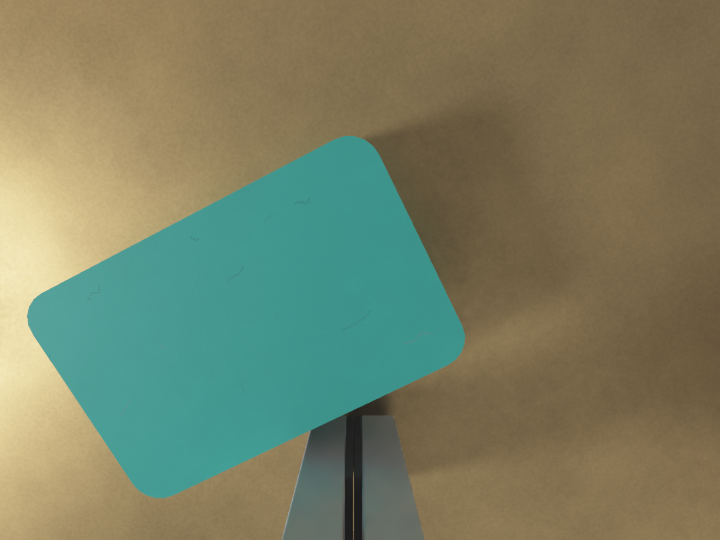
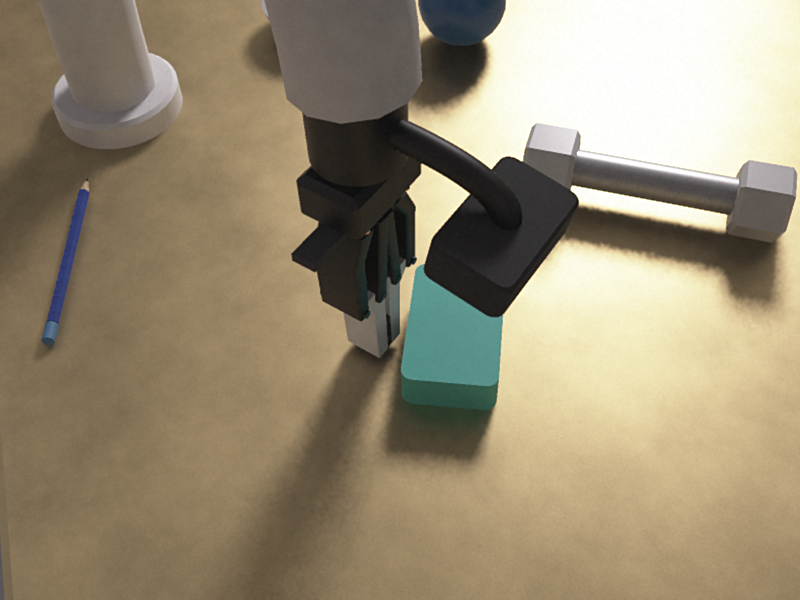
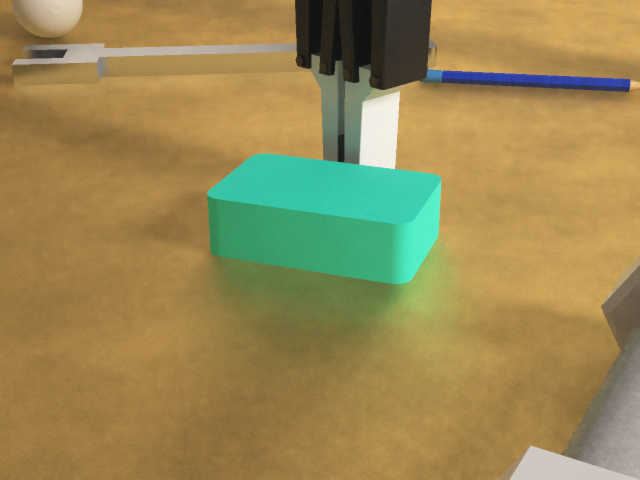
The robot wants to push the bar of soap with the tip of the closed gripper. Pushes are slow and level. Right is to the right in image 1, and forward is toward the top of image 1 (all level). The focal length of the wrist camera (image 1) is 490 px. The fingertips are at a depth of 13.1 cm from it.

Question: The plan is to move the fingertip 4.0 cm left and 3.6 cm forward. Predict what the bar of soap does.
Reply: It slides, and turns clockwise by about 30° (seen from above).

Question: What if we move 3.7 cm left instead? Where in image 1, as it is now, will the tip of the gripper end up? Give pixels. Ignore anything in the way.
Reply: (214, 455)
